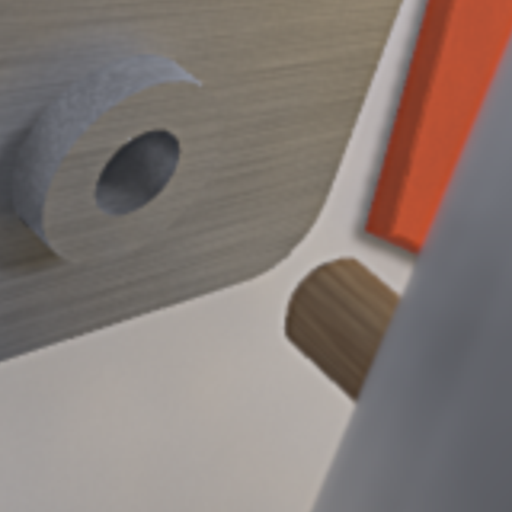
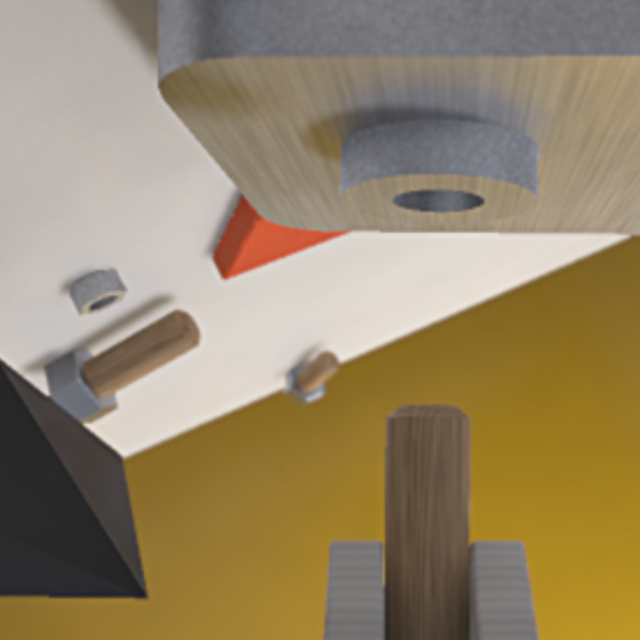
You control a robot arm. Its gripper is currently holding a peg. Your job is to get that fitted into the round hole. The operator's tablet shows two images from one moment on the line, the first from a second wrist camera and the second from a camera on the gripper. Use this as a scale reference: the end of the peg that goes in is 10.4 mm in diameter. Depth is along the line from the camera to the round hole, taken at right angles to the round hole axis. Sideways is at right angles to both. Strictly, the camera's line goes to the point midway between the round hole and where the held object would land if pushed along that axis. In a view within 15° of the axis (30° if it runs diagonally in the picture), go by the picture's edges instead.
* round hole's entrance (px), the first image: [138, 172]
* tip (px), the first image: [315, 292]
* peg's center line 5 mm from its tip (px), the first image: [347, 320]
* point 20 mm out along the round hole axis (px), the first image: [259, 278]
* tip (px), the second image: [428, 407]
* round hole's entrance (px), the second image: [438, 201]
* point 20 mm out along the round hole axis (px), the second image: [433, 374]
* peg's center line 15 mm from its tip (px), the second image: [427, 530]
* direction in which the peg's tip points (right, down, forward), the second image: [0.01, -1.00, 0.01]
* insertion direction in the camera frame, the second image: [0.02, -1.00, -0.04]
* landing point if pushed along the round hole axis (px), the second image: [433, 211]
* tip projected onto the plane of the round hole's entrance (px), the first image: [173, 170]
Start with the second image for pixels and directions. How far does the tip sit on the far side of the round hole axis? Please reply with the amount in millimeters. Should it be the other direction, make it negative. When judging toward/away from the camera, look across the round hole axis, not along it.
5
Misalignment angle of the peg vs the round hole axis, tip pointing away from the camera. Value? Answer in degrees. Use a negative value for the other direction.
3
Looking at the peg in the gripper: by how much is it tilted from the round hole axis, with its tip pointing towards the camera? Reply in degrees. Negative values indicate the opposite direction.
-3
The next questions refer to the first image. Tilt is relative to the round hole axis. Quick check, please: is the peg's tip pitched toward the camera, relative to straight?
No
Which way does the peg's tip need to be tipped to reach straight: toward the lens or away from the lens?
Toward the lens, by 3°.
